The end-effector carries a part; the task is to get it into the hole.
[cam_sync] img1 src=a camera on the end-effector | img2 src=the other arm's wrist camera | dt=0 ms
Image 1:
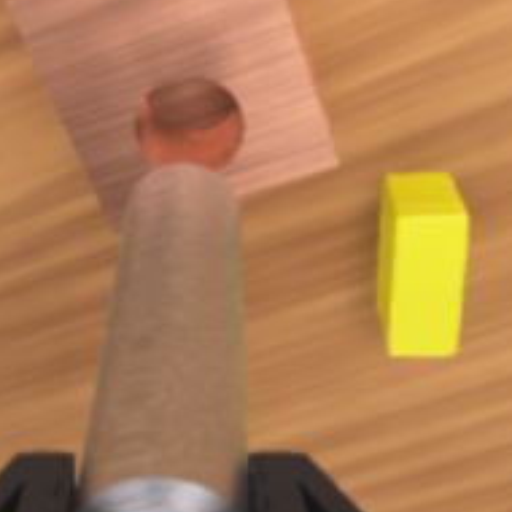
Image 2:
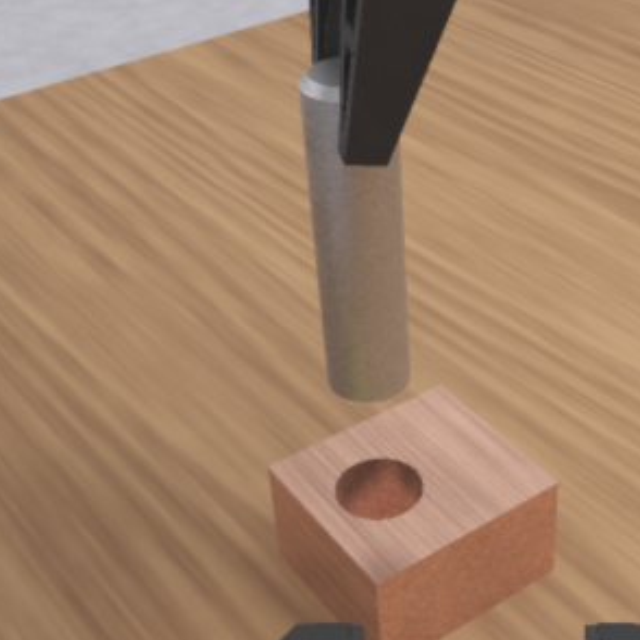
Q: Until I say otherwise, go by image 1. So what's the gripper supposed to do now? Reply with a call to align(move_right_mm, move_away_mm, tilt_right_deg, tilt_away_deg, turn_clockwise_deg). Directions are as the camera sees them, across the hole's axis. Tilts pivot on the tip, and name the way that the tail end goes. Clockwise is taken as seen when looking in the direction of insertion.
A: align(0.0, -0.4, 0, 0, 0)
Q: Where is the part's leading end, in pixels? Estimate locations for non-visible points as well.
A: (183, 208)
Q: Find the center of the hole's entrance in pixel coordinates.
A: (189, 127)
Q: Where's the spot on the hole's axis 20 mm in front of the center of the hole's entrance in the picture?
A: (186, 173)
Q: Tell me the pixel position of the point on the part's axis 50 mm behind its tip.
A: (169, 405)
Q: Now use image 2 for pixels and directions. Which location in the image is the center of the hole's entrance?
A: (379, 488)
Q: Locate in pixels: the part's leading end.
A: (369, 383)
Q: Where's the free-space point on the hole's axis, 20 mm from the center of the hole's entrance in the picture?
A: (374, 424)
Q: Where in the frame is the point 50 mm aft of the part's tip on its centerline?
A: (355, 185)
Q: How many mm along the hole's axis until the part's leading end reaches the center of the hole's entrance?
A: 32.4 mm
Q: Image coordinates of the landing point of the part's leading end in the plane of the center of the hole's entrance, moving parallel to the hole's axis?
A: (377, 488)
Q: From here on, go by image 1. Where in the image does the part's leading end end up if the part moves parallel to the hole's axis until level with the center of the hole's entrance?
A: (189, 129)
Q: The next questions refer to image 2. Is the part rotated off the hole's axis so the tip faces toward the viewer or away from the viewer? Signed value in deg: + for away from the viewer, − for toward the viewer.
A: 0
